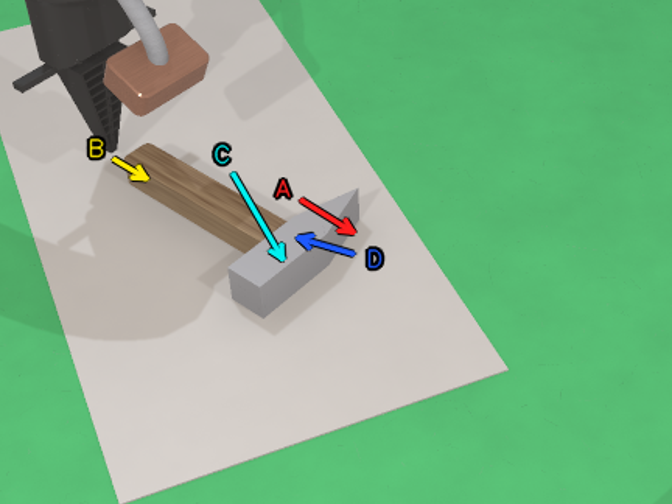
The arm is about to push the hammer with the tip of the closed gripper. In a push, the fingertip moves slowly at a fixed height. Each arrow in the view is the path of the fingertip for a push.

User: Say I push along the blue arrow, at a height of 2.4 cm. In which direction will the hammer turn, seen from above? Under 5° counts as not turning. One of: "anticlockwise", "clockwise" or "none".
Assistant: anticlockwise
